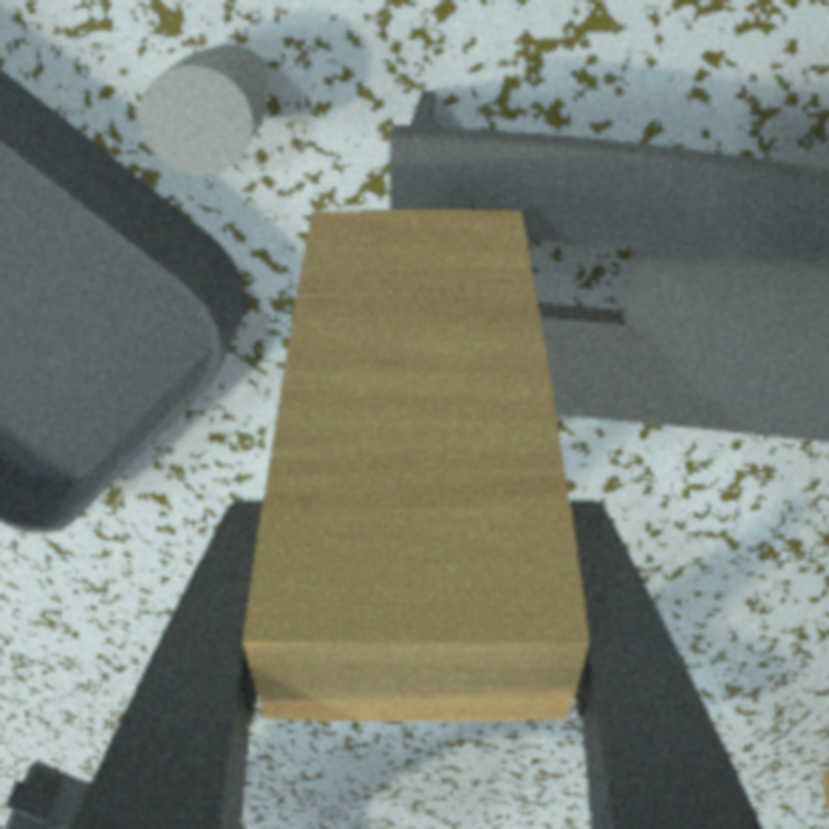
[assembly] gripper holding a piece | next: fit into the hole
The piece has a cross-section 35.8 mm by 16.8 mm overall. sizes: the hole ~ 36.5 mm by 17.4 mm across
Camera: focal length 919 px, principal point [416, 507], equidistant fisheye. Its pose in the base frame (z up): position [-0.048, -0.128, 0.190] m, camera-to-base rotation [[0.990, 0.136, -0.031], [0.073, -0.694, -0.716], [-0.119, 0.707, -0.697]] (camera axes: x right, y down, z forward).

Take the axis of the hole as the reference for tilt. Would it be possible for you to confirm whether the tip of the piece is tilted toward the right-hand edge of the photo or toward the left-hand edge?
It is tilted toward the left-hand edge.

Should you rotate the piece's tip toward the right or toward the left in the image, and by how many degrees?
Toward the right, 7.0°

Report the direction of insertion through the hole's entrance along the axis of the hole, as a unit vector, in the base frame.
[0.00, 0.00, -1.00]

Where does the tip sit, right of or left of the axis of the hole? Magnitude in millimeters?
left, 23 mm

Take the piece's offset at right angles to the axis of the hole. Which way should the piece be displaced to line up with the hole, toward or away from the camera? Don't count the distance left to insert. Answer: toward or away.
away

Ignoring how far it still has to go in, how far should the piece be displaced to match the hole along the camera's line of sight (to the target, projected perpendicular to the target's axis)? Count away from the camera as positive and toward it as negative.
+10 mm

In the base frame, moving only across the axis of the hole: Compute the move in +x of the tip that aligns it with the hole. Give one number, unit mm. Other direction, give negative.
23

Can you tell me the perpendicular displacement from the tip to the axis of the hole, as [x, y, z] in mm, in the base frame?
[22.9, -9.8, 0.0]

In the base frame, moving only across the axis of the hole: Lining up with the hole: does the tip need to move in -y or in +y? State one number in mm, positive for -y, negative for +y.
10

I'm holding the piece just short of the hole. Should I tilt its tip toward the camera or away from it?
Away from the camera.

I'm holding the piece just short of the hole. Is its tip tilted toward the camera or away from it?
Toward the camera.

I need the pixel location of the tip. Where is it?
[416, 250]

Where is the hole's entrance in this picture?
[537, 279]

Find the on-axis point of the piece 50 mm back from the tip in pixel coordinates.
[416, 448]

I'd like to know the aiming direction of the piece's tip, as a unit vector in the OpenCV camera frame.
[0.00, -0.75, 0.67]

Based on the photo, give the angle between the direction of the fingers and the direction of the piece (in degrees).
0.0°
